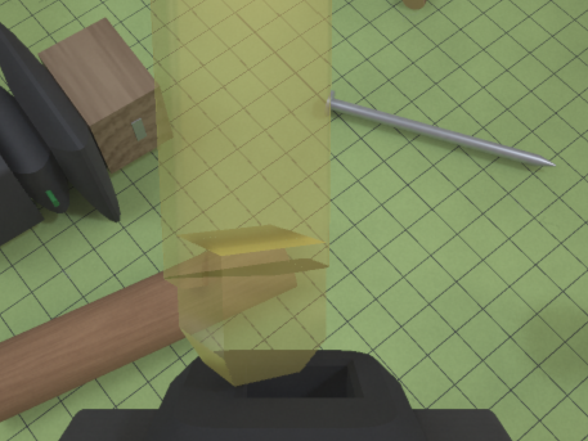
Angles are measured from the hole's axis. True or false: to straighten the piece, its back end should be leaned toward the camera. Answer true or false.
false
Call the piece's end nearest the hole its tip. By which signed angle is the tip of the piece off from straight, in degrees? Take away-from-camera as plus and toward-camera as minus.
+3°
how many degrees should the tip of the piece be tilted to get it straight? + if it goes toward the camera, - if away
+3°
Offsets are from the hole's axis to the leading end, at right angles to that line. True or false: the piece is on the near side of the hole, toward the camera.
True
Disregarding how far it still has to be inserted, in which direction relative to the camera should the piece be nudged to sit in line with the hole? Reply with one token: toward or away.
away
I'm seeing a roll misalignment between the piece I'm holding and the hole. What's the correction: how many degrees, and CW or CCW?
30° CW
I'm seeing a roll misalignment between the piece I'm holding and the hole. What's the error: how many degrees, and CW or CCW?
30° CCW
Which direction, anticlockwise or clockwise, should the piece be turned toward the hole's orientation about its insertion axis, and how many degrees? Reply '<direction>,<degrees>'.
clockwise,30
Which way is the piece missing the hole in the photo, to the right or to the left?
It's missing it to the left.
